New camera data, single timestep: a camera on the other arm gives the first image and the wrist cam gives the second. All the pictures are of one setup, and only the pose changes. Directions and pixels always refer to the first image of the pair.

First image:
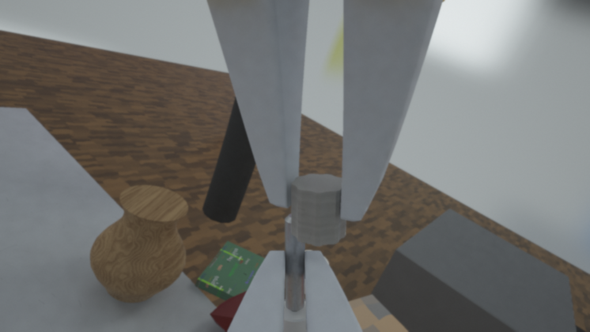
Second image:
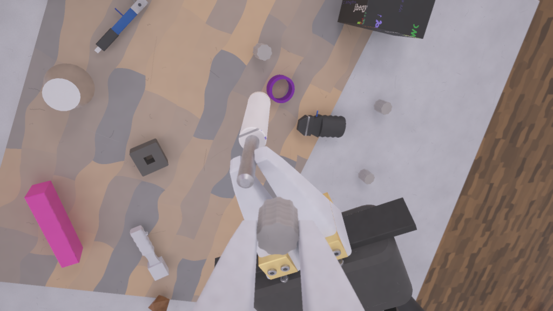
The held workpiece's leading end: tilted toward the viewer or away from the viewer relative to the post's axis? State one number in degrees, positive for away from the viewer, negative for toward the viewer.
0.0
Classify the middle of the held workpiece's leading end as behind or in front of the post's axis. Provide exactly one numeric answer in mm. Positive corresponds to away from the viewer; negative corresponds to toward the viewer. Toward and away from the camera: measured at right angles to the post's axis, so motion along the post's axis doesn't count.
-17.8
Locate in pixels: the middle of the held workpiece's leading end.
(318,233)
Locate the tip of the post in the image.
(295,215)
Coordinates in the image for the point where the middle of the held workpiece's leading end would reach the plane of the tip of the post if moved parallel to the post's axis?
(318,239)

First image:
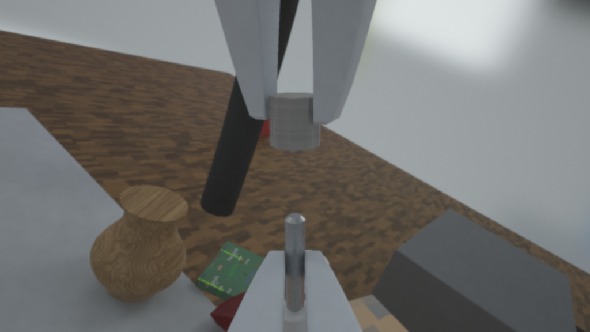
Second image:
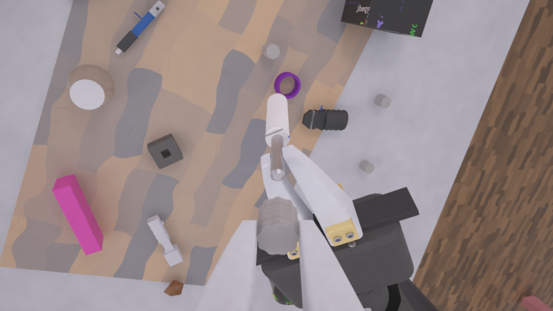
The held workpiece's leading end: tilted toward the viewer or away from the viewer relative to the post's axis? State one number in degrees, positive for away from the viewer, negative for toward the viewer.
0.0
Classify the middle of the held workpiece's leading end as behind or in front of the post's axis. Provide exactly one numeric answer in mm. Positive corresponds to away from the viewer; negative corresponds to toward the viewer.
0.0
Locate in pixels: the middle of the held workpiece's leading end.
(294,145)
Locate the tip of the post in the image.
(295,215)
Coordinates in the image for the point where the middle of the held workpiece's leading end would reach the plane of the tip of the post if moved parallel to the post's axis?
(294,215)

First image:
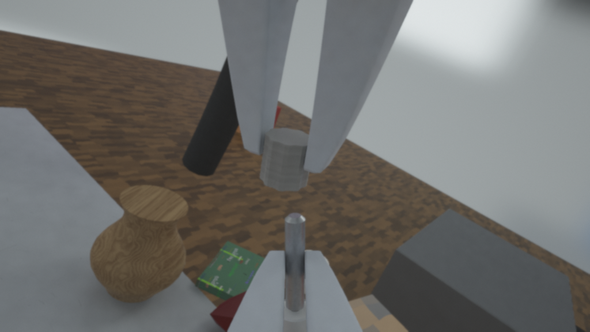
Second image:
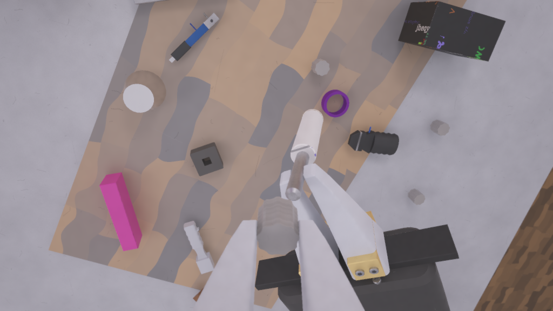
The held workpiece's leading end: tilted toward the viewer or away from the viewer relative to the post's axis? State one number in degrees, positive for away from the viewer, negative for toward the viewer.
7.3
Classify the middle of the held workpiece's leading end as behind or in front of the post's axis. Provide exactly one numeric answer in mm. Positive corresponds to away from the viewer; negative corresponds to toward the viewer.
2.0
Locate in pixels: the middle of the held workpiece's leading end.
(283,180)
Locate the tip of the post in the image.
(295,215)
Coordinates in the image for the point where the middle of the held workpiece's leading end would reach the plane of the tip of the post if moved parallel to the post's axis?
(283,213)

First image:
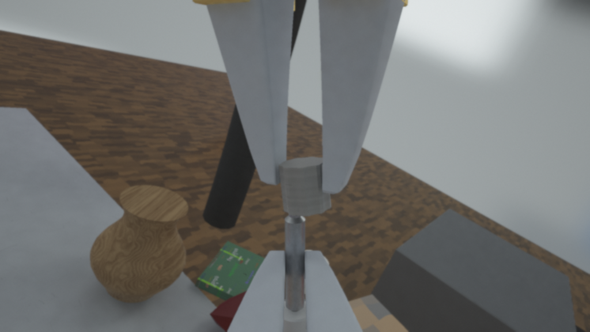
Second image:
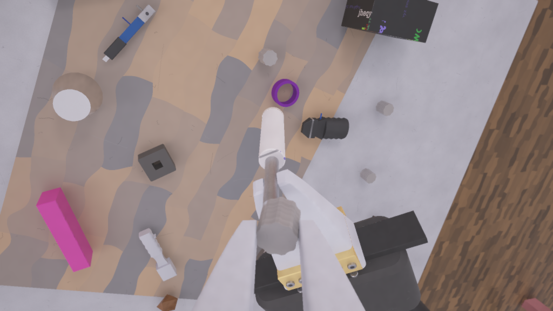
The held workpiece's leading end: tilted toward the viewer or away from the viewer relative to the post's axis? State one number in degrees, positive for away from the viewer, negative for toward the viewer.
-4.6
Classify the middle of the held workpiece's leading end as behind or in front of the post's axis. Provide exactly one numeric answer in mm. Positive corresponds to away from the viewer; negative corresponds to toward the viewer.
-1.1
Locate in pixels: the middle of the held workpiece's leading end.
(307,208)
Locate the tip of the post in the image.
(295,215)
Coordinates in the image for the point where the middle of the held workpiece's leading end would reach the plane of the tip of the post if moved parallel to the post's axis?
(307,216)
